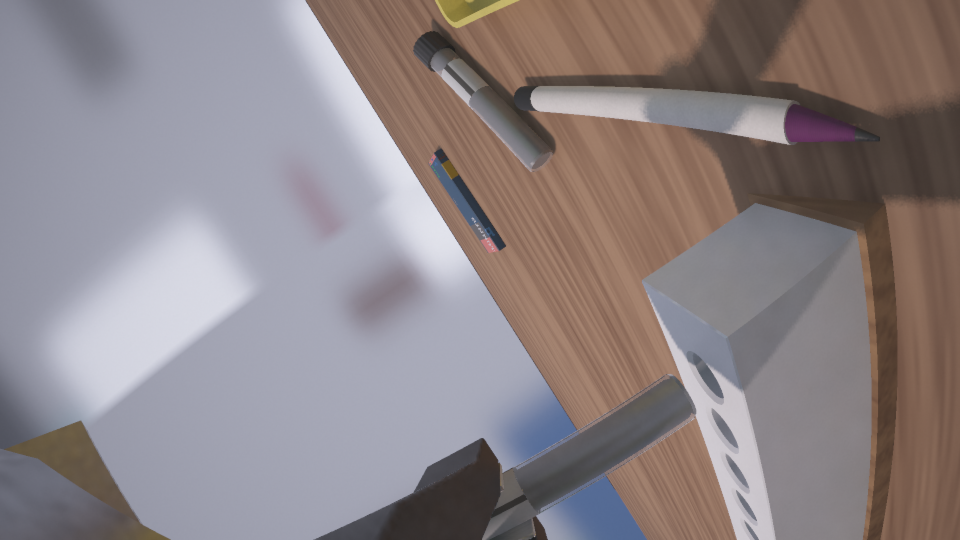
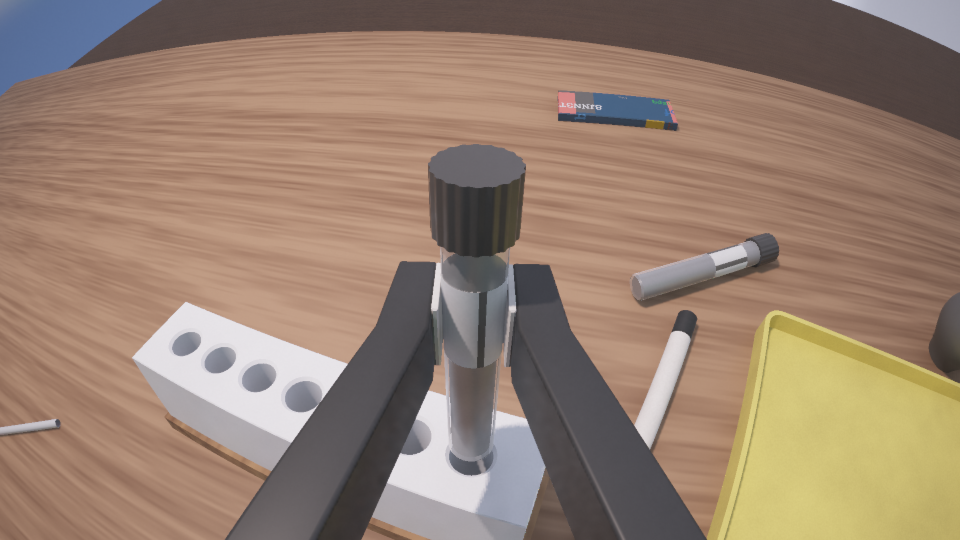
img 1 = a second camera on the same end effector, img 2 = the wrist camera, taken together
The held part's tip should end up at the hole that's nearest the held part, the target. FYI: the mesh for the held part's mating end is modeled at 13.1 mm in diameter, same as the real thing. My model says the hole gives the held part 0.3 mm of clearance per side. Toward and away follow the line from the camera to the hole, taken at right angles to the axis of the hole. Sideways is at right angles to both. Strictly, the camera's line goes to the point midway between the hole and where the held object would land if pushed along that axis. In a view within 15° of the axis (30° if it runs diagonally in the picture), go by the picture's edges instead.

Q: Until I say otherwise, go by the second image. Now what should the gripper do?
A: It's lined up and straight, so slide it straight in.
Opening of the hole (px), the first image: (705, 378)
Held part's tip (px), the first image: (682, 394)
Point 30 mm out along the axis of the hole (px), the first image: (601, 446)
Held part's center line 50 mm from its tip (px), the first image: (503, 502)
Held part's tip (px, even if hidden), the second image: (471, 443)
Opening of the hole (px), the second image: (471, 454)
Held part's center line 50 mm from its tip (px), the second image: (473, 325)
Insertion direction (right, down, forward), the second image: [-0.02, 0.78, 0.63]
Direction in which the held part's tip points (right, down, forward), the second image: [-0.02, 0.77, 0.63]
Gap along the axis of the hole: 6.9 mm
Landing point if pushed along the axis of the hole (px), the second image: (470, 454)
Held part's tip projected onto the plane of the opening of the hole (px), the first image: (705, 378)
